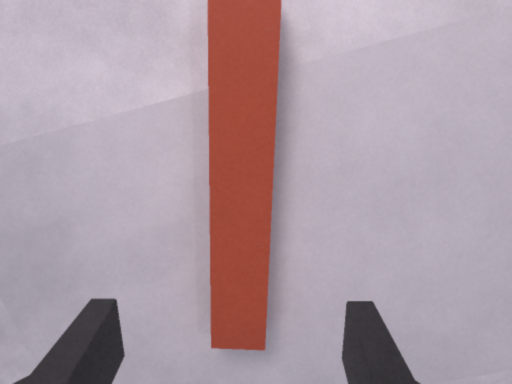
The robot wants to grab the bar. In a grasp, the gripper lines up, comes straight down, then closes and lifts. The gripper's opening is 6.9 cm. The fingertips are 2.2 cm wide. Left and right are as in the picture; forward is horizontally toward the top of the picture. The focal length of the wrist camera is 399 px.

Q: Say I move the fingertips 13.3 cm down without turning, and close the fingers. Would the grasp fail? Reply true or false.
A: false
